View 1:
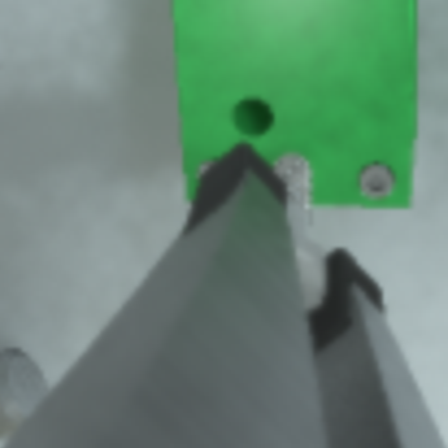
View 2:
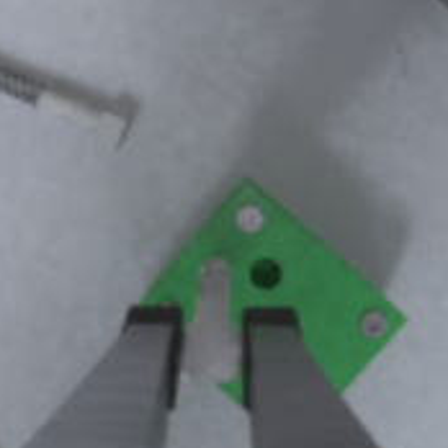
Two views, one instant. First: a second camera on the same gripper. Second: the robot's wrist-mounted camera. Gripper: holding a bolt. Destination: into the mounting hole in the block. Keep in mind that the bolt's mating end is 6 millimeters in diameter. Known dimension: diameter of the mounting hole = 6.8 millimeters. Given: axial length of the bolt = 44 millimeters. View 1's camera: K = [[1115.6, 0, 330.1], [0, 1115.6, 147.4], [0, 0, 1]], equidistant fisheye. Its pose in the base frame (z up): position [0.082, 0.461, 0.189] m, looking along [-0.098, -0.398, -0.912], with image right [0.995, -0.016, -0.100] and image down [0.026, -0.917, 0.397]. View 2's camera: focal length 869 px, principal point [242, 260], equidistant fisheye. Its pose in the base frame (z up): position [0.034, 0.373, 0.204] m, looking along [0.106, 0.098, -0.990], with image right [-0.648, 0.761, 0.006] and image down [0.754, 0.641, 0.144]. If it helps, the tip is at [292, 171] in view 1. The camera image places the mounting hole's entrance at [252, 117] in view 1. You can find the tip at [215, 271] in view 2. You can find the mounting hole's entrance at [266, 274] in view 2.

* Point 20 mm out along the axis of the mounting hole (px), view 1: [229, 170]
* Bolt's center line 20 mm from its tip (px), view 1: [289, 215]
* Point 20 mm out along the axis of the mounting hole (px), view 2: [269, 291]
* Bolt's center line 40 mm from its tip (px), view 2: [211, 349]
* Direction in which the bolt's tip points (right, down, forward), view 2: [-0.01, -0.30, 0.95]
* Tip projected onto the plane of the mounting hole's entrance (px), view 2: [215, 270]
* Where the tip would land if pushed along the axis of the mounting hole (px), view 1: [293, 166]

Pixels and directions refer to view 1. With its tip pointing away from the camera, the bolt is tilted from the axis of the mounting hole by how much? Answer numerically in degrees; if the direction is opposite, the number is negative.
+8

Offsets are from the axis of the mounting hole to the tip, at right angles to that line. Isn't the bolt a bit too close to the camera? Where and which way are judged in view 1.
No

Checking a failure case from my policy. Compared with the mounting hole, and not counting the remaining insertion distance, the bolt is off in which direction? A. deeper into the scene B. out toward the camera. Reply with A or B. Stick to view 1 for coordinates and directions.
A

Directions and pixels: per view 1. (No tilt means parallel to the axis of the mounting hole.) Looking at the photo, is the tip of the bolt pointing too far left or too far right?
It's pointing too far left.

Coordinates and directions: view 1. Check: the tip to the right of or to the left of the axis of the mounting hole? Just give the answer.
Right

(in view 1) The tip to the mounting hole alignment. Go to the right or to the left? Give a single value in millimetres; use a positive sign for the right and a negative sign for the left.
-8.8
